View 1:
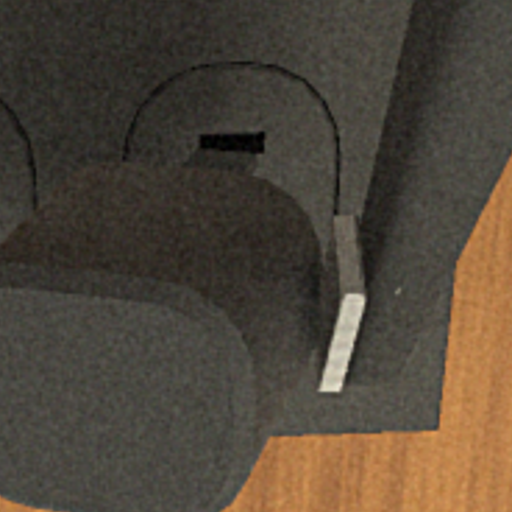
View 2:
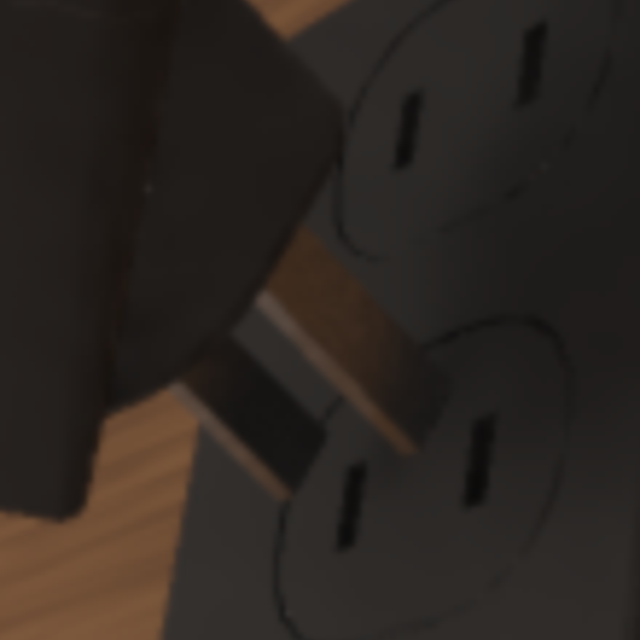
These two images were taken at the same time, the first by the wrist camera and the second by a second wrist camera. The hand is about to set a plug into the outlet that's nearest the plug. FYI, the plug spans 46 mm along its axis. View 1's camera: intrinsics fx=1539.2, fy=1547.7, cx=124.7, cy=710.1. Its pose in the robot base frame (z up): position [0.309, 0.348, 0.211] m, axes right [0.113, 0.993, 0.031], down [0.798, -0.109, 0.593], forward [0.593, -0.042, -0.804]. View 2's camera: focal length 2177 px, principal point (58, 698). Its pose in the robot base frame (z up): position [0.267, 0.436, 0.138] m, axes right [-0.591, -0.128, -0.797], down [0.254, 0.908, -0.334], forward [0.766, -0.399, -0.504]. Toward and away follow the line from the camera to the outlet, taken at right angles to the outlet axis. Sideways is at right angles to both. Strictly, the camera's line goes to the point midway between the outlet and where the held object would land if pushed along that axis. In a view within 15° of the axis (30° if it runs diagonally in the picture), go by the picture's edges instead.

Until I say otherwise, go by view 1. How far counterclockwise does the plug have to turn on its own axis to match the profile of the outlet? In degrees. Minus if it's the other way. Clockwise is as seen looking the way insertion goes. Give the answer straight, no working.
1

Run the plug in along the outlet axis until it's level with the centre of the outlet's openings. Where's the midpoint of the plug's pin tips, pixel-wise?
(222, 204)

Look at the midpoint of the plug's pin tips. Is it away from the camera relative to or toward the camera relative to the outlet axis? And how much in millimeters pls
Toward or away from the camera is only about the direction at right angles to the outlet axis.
0.3 mm toward

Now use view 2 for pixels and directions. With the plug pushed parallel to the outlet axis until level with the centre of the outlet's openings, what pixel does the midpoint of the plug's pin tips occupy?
(415, 472)

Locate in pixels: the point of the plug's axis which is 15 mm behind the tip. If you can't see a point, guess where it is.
(222, 298)

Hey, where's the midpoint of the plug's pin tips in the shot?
(367, 447)

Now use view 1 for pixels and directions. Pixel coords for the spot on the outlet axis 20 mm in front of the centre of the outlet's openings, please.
(248, 272)

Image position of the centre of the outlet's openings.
(230, 204)

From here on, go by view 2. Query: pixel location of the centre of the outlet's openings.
(413, 484)

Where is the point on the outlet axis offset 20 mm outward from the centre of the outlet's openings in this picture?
(195, 367)

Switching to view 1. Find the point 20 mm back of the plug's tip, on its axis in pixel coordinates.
(173, 290)

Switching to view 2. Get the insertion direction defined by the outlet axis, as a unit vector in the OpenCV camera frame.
[0.80, 0.33, 0.50]

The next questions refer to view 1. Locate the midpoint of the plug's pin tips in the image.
(226, 218)

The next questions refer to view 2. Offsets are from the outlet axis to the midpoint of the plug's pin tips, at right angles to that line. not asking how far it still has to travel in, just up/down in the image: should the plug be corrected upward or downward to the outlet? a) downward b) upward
a

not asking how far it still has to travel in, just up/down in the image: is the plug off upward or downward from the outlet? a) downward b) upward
b
